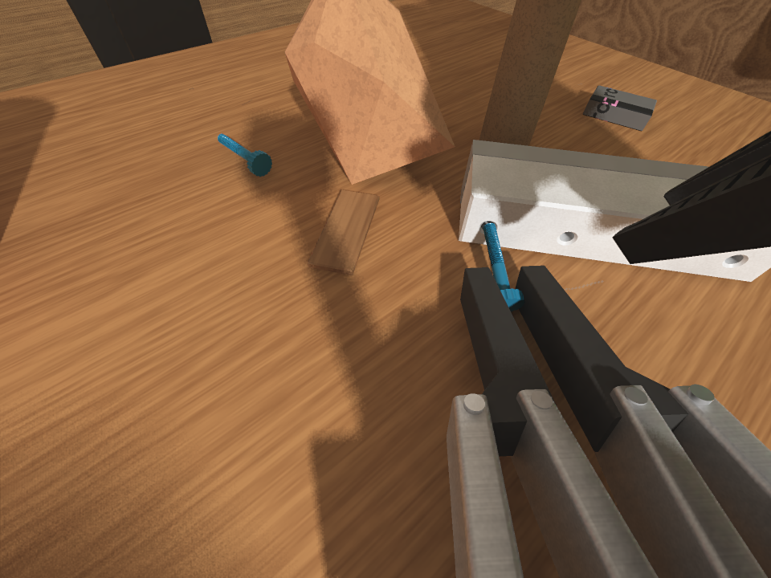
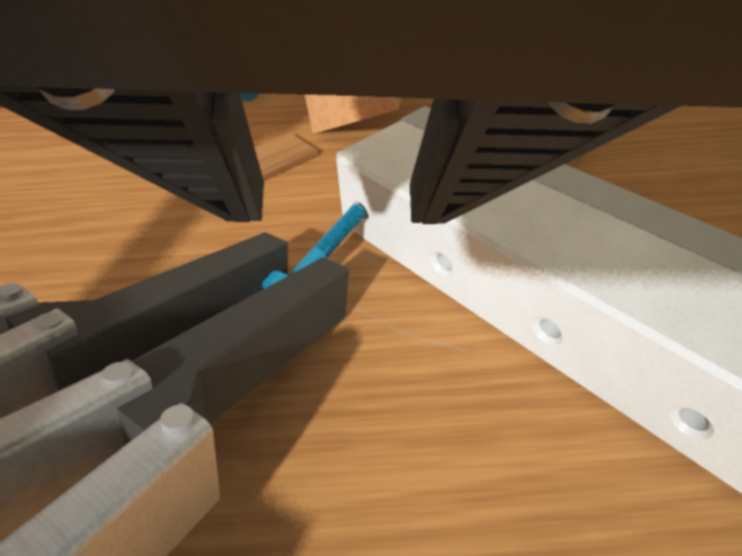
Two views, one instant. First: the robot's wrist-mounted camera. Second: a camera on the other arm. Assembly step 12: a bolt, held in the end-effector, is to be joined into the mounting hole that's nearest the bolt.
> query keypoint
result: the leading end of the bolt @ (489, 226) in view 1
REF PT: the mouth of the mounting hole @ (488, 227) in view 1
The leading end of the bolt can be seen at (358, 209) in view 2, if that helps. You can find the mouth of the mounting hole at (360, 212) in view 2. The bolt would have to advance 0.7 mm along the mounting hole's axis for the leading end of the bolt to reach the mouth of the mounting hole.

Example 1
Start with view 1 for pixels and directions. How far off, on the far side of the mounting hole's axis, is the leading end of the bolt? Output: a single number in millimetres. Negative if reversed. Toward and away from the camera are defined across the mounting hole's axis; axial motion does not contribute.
-1.3

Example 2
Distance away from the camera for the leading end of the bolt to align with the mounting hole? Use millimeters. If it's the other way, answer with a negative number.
1.3

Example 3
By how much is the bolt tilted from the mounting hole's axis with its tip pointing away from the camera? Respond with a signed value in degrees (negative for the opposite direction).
-12

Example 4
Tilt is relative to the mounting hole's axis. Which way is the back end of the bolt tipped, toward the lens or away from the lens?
Away from the lens

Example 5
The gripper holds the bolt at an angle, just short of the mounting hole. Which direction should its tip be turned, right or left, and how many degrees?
Right, 10 degrees
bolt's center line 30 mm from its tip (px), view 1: (504, 292)
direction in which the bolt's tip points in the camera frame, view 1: [-0.04, -0.88, 0.47]
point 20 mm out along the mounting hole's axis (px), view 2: (306, 244)
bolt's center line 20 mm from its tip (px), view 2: (317, 256)
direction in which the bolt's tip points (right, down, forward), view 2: [0.56, -0.70, 0.45]
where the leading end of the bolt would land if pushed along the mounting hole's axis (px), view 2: (360, 208)
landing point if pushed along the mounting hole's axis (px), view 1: (489, 225)

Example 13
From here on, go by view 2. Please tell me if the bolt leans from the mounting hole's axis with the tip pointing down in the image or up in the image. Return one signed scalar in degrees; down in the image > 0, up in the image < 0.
-15

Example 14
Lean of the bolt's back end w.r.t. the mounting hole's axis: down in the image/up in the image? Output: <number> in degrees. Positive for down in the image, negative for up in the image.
15
